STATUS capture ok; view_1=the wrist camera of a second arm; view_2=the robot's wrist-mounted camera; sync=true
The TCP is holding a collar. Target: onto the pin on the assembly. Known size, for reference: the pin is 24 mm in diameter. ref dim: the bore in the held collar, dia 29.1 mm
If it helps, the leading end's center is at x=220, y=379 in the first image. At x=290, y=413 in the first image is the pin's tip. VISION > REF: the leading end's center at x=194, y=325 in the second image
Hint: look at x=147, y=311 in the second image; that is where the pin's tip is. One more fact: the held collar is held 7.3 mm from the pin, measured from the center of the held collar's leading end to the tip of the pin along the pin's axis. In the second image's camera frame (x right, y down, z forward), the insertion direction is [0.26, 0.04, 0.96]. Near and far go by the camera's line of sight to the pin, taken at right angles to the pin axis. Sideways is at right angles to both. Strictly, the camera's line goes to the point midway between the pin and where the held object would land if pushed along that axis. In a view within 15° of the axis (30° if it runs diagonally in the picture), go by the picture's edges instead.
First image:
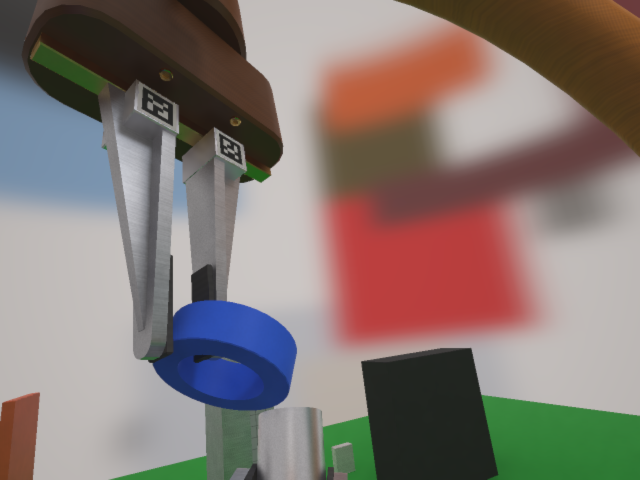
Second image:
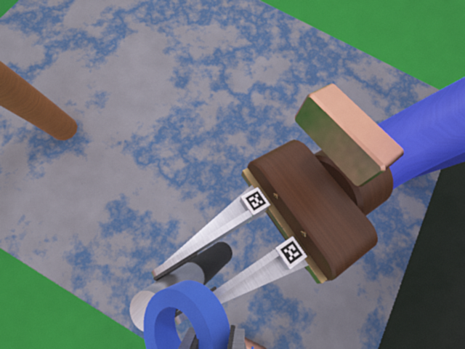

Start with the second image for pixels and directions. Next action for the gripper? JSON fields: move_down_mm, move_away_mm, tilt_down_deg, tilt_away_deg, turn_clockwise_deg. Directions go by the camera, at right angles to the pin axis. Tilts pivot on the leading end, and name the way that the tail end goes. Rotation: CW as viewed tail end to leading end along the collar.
{"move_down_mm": -23.4, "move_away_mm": 24.2, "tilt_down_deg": 12, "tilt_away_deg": -12, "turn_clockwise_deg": 0}

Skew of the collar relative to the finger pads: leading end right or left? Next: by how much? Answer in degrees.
right, 28°
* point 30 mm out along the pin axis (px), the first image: x=289, y=338
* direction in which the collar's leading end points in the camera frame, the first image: [-0.12, 0.65, -0.75]
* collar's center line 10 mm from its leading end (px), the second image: x=181, y=334
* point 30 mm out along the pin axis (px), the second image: x=109, y=341
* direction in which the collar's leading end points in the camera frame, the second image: [0.54, 0.05, 0.84]
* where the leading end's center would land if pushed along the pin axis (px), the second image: x=200, y=318
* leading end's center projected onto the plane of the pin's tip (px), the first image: x=218, y=403

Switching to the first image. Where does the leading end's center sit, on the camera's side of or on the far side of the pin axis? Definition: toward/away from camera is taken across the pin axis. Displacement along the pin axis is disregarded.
camera's side

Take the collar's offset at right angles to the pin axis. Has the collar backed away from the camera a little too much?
No

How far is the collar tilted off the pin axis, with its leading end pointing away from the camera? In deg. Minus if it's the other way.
-11

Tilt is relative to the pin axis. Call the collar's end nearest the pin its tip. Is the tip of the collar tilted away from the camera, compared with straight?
No
